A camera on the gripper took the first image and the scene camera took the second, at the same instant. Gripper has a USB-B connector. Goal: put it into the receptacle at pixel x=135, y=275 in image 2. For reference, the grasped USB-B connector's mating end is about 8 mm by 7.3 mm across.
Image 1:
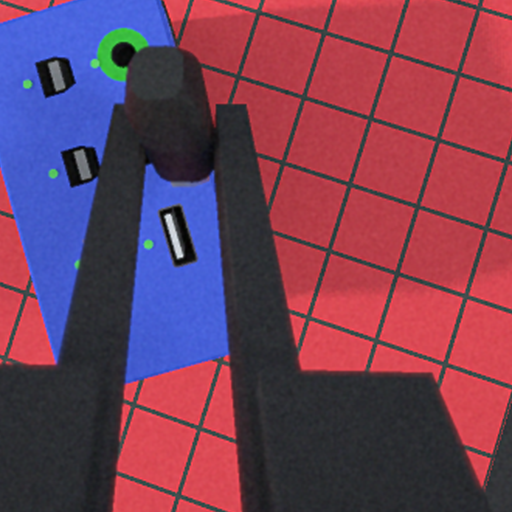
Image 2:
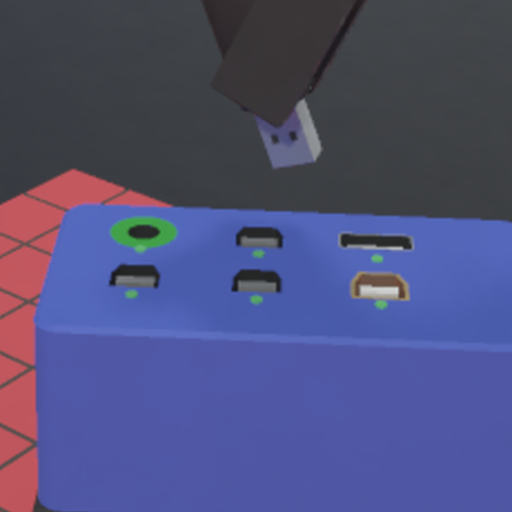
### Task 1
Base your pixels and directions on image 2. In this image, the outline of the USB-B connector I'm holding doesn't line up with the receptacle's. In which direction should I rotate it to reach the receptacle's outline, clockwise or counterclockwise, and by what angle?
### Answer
Counterclockwise, 17°.
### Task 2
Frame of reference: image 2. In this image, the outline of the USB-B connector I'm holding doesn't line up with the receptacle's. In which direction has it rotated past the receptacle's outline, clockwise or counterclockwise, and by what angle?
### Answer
Clockwise, 17°.
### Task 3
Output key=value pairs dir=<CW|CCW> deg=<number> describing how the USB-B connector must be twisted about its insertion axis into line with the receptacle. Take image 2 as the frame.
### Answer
dir=CCW deg=17
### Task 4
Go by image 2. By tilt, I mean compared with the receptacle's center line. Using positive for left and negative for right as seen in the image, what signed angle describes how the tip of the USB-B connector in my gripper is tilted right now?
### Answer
-21°
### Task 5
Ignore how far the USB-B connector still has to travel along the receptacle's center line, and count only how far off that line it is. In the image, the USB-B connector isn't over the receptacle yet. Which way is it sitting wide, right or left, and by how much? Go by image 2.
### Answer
Right, 27.9 mm
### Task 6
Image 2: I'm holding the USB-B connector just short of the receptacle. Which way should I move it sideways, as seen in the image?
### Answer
Left.
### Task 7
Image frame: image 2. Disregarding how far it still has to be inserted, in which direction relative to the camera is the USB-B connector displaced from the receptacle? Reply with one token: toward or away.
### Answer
away
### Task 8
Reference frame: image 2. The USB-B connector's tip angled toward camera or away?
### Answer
toward
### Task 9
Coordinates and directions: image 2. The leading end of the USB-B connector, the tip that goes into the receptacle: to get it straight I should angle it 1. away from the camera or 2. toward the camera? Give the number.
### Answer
1
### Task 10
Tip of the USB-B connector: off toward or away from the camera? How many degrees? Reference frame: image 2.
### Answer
Toward, 2°
